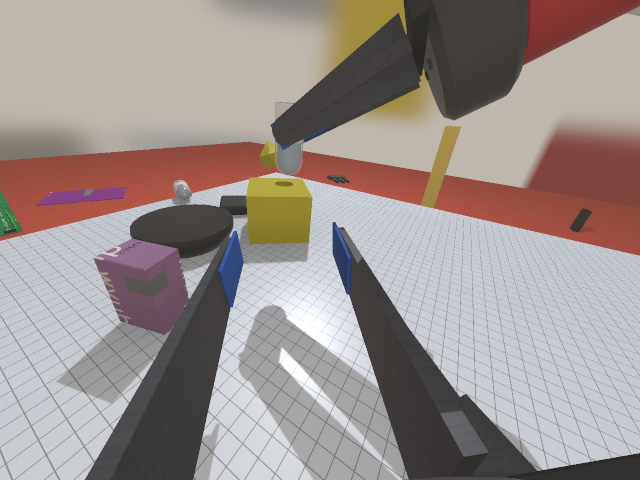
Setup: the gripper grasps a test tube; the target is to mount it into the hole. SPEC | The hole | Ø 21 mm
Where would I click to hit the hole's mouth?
(284, 183)
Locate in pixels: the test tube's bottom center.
(288, 174)
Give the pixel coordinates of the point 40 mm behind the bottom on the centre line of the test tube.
(290, 116)
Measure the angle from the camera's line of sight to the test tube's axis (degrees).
76 deg
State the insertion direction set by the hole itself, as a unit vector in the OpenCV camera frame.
[-0.07, 0.88, 0.47]
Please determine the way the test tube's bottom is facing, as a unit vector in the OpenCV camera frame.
[-0.07, 0.88, 0.47]
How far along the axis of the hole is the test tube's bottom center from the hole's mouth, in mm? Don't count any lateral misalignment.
30 mm
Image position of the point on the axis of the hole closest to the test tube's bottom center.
(284, 156)
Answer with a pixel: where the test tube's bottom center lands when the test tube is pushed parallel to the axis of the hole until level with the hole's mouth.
(287, 211)
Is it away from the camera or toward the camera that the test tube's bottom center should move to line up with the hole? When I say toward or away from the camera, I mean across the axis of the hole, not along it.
away
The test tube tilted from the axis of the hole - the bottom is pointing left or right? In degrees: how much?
0 deg
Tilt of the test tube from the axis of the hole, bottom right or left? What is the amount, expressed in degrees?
0 deg
